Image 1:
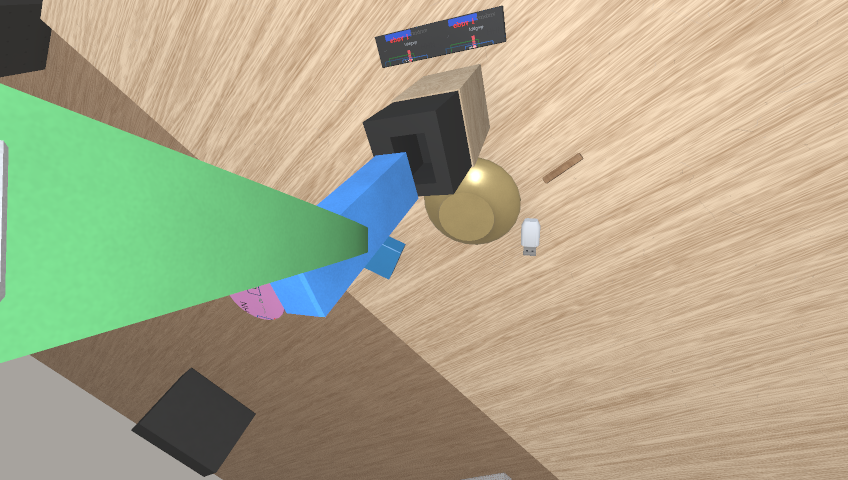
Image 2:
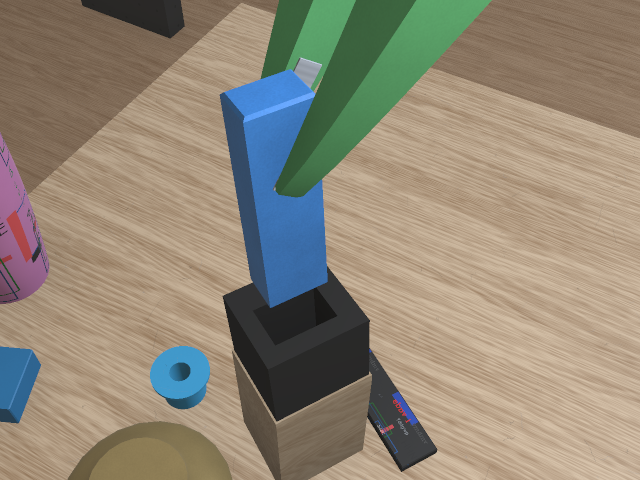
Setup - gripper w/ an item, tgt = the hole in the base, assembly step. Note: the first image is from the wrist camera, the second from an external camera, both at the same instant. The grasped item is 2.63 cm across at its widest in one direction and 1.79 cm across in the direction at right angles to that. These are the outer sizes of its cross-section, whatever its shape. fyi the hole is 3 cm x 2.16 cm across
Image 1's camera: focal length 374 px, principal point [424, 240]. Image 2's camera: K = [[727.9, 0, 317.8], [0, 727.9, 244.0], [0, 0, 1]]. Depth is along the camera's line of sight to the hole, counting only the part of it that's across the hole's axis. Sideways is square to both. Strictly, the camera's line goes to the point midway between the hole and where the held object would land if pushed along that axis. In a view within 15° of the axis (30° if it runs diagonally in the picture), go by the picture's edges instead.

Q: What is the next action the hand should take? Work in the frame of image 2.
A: It's lined up and straight, so push it straight in.

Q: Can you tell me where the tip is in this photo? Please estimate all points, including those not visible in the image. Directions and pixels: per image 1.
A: [398, 176]

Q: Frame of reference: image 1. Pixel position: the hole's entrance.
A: [413, 160]

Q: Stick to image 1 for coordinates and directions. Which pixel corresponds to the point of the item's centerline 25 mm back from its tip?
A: [377, 198]

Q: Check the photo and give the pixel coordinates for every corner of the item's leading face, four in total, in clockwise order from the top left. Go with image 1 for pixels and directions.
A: [379, 156], [405, 153], [416, 195], [391, 197]

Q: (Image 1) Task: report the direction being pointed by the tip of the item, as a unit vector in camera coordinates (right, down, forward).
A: [0.36, -0.55, 0.75]

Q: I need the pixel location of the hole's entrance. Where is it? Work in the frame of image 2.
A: [294, 313]

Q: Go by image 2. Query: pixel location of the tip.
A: [289, 282]

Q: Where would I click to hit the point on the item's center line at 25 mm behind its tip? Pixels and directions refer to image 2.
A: [284, 240]

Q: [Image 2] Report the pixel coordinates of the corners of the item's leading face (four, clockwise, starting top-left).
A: [255, 281], [305, 259], [323, 283], [271, 306]

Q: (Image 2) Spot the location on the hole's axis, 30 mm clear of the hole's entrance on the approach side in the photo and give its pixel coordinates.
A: [289, 266]

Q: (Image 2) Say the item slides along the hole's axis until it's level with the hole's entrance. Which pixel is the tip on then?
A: [292, 312]

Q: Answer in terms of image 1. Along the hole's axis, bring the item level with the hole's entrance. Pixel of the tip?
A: [412, 161]
